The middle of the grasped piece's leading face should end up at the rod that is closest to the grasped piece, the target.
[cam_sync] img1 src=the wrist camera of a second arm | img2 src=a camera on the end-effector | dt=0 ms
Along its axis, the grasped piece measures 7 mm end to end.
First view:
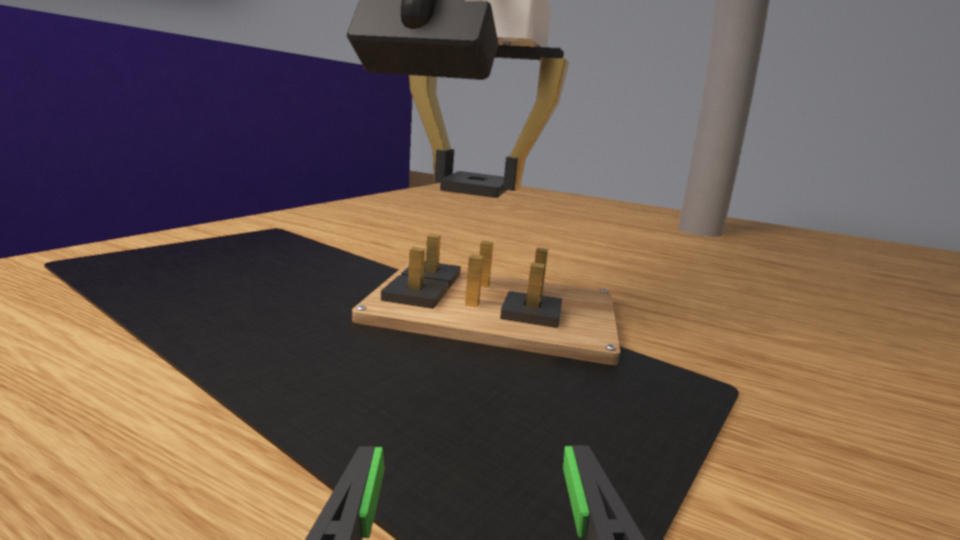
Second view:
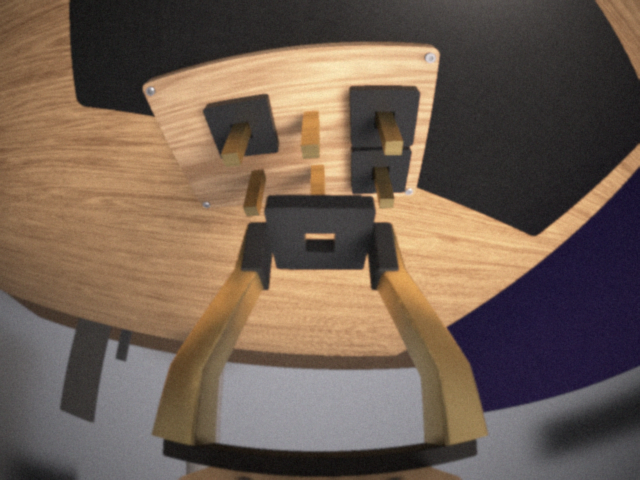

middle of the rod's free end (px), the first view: (476, 256)
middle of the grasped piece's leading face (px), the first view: (476, 189)
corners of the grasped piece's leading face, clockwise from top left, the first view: (439, 190), (458, 180), (511, 187), (497, 198)
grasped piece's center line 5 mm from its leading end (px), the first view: (477, 181)
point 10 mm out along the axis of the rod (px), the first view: (477, 242)
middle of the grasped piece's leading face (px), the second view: (320, 229)
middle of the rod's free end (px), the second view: (310, 151)
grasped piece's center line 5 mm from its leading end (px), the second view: (319, 239)
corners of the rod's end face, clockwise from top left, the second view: (300, 145), (318, 144), (319, 158), (302, 159)
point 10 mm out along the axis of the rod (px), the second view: (309, 164)
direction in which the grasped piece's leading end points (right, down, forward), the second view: [0.01, -0.79, 0.62]
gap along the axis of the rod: 45.3 mm
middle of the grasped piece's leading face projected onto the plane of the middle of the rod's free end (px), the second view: (320, 159)
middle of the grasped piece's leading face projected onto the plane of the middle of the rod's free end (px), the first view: (471, 254)
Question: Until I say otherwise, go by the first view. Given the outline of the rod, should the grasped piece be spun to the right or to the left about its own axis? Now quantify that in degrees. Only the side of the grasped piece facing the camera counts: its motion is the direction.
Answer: right, 5°
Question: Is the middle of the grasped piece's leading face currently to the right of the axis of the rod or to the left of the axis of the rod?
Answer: left
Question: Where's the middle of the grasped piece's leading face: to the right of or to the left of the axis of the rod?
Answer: left
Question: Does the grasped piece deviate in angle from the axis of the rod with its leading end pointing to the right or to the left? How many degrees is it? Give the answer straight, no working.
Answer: 0°
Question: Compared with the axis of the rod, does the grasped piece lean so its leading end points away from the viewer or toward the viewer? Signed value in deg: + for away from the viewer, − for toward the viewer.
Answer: 3
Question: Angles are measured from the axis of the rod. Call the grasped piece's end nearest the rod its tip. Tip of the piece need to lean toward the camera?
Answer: Yes
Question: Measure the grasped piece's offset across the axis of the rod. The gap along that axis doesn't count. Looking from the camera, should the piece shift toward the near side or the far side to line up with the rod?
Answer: Near side
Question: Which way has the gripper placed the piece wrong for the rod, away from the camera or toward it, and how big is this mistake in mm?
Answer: Away from the camera, 5.8 mm.
